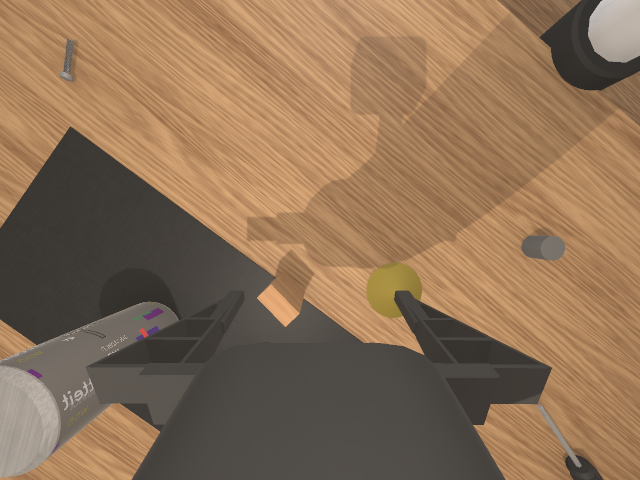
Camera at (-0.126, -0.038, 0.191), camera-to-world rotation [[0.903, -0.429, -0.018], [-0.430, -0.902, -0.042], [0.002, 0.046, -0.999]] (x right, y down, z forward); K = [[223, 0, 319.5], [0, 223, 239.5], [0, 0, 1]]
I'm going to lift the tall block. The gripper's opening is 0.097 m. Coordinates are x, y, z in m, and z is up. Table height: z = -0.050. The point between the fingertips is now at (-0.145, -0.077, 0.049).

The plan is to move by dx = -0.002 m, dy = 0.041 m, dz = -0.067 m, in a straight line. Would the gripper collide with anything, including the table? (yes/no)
no

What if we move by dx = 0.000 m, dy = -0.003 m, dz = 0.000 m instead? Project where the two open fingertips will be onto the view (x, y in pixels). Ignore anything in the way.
(246, 299) and (396, 299)

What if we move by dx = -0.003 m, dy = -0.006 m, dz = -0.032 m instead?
(257, 291) and (379, 292)

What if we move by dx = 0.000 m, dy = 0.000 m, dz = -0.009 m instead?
(249, 291) and (389, 291)

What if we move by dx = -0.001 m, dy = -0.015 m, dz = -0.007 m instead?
(256, 312) and (398, 312)
